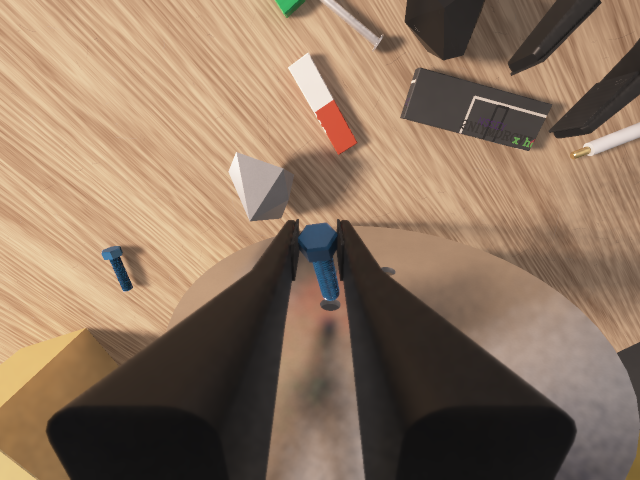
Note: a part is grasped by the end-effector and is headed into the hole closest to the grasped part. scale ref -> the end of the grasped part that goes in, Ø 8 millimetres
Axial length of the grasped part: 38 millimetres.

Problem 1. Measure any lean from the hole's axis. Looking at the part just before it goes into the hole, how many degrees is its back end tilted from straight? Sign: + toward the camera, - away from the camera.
+25°

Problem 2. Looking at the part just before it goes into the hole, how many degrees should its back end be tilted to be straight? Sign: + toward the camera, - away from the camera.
-25°

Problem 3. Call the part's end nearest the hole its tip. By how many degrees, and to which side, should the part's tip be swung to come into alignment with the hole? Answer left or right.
8 degrees, left

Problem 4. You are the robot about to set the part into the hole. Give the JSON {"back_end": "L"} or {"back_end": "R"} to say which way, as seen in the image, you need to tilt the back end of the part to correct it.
{"back_end": "R"}

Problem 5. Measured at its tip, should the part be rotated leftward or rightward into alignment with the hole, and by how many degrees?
Leftward, 8°

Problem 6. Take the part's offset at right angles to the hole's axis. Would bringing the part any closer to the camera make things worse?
Yes

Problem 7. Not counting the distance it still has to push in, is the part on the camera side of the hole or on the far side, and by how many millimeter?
On the camera side, 1.9 mm.

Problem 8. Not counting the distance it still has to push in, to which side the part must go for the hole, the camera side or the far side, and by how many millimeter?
To the far side, 1.9 mm.
